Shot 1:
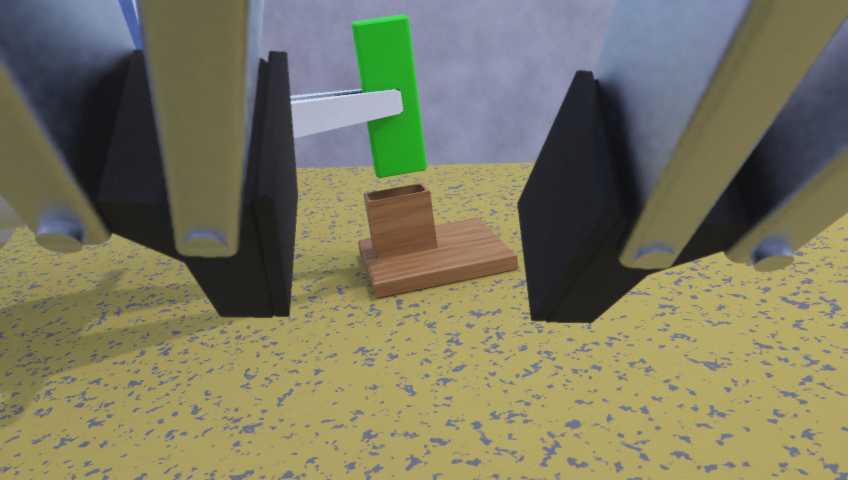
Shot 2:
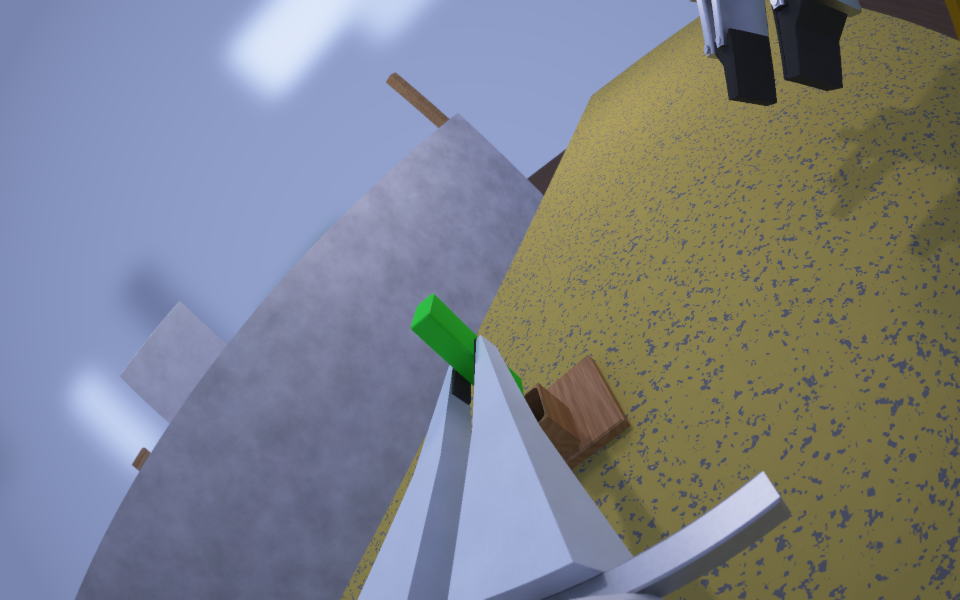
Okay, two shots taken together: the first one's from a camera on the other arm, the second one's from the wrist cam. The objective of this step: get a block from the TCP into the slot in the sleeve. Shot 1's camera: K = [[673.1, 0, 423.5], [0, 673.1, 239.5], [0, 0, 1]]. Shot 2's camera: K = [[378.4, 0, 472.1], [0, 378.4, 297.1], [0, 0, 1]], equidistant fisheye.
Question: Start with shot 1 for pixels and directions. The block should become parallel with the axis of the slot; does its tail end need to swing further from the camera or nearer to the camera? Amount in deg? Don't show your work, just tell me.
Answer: 5° further

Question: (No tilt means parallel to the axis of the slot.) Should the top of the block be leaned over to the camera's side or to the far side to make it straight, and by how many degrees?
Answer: To the far side, 5 degrees.

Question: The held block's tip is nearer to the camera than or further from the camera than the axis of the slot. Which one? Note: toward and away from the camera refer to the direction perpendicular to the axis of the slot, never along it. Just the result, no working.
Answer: Further

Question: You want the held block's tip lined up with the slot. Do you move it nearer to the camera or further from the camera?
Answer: Nearer

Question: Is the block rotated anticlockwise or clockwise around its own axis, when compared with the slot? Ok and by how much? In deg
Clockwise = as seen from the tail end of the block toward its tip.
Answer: 2° clockwise

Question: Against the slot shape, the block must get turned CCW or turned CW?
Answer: CCW

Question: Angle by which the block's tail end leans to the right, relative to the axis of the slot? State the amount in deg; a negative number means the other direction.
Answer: 0

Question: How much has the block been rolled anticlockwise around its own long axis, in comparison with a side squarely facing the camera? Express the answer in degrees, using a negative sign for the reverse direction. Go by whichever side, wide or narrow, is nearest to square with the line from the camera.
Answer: 6

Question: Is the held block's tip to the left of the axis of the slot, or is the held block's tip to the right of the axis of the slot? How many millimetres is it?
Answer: 3 mm right

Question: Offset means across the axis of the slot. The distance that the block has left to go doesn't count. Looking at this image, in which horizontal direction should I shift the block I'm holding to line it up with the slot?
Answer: To the left.
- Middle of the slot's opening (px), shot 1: (396, 192)
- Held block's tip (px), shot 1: (400, 170)
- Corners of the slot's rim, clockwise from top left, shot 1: (366, 193), (420, 183), (426, 190), (370, 201)
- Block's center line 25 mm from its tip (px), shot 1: (392, 112)
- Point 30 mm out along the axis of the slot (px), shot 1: (385, 121)
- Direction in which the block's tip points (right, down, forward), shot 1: [0.12, 0.90, 0.41]
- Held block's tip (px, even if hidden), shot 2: (514, 397)
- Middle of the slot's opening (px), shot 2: (530, 408)
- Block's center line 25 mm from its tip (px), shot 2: (479, 364)
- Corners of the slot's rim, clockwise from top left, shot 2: (517, 401), (536, 385), (545, 416), (524, 432)
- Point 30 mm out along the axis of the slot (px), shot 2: (485, 373)
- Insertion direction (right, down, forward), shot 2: [0.72, 0.63, 0.28]
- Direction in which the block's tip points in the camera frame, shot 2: [0.66, 0.68, 0.30]
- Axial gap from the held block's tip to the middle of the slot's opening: 8 mm
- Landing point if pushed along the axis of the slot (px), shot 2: (526, 405)
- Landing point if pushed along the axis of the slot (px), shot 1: (403, 189)

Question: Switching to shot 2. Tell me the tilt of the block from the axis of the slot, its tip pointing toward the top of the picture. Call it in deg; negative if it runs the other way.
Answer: -4
